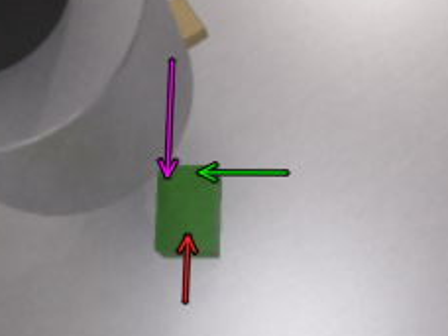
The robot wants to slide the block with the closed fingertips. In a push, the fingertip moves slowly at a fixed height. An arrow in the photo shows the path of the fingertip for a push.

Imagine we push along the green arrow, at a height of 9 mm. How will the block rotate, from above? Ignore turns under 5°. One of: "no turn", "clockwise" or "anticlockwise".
anticlockwise
